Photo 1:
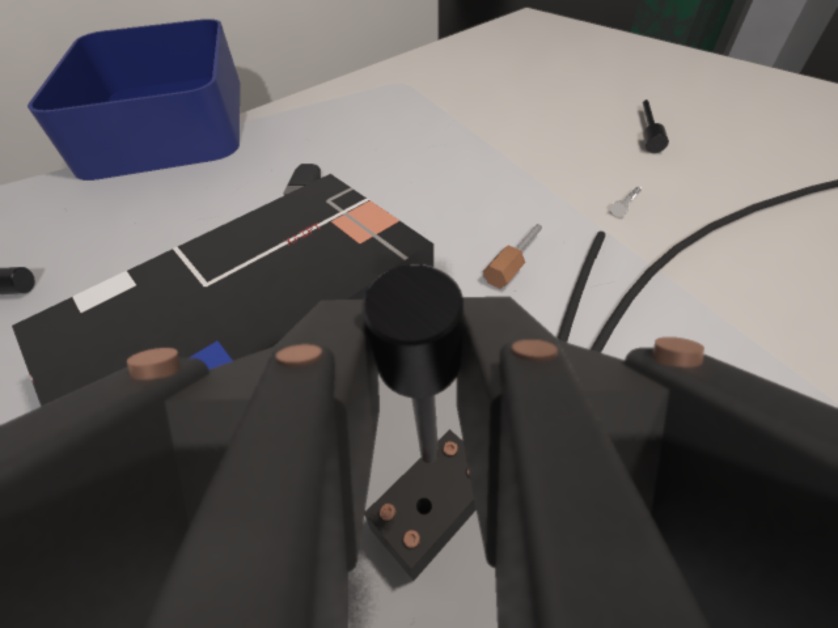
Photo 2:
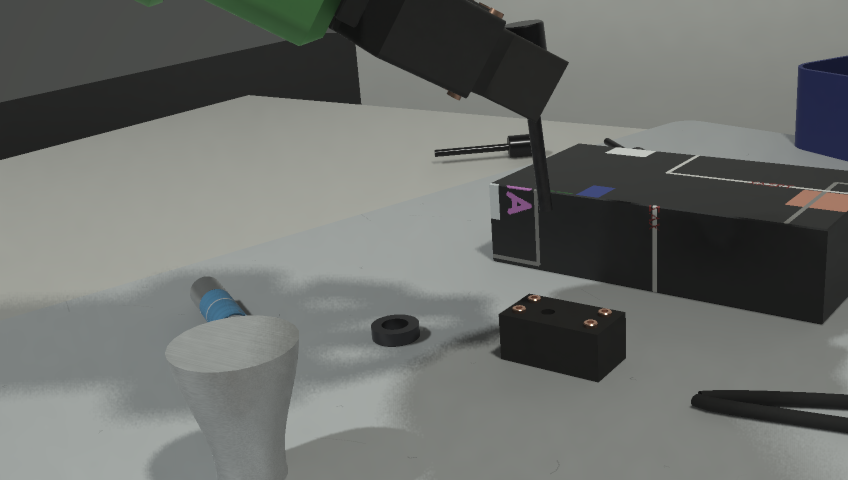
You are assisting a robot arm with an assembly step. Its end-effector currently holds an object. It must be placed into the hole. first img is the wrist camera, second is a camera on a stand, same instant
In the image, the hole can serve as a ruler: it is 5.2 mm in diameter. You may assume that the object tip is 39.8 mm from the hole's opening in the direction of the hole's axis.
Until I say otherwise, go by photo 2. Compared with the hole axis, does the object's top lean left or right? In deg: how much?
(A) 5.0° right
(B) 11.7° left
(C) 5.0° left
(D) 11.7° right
C
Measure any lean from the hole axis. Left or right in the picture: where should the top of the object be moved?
Right
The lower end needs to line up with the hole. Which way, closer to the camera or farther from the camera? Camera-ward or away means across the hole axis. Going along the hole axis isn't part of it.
farther
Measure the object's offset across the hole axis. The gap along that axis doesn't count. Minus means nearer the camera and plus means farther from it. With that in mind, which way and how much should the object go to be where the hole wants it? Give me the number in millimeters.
+2.3 mm
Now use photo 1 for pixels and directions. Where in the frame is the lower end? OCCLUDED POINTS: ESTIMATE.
[429, 454]
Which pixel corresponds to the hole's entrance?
[424, 506]
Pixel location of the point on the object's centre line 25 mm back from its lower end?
[425, 415]
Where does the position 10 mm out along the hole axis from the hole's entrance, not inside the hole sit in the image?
[423, 495]
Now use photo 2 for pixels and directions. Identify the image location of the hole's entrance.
[547, 311]
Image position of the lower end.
[545, 210]
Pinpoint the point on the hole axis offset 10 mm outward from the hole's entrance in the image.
[546, 286]
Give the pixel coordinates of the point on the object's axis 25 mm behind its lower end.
[537, 141]
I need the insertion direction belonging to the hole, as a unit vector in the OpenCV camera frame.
[0.08, 0.94, 0.32]
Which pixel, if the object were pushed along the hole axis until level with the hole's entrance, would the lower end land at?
[549, 314]
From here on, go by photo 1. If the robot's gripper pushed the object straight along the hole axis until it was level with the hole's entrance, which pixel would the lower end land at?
[431, 505]
